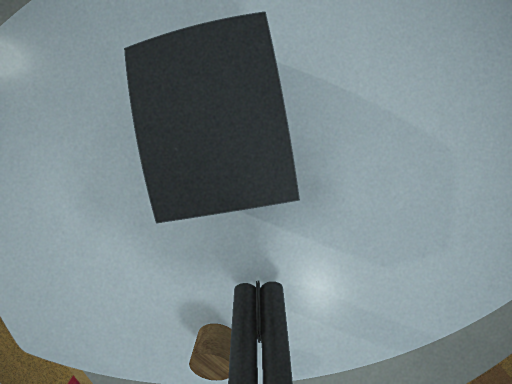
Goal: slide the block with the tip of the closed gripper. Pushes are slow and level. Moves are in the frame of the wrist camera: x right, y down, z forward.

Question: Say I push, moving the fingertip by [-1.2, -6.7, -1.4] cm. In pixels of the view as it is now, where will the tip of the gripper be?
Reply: [232, 162]

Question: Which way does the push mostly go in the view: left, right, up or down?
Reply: up

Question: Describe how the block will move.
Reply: It slides along with almost no turn.

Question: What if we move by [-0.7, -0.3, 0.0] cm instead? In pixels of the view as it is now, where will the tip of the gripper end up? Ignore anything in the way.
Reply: [245, 282]
